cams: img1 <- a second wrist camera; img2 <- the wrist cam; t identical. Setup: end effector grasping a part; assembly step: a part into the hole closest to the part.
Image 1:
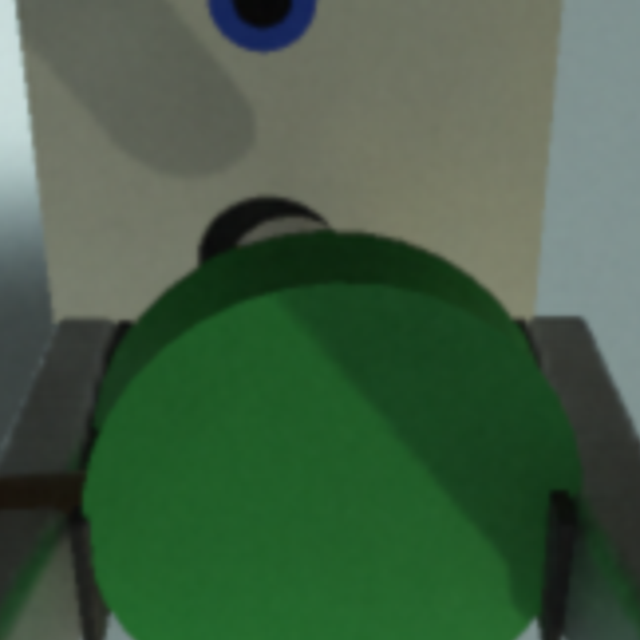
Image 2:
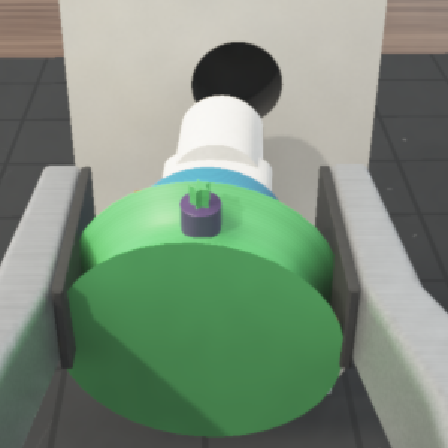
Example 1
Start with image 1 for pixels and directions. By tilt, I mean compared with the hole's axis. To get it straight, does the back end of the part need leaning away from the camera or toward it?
Away from the camera
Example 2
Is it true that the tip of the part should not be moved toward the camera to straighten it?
No
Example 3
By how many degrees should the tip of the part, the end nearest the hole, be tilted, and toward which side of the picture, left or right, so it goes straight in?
4.3° to the right
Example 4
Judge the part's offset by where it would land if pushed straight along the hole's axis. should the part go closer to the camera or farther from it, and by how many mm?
farther from the camera, 3.6 mm
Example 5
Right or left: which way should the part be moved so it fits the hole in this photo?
left
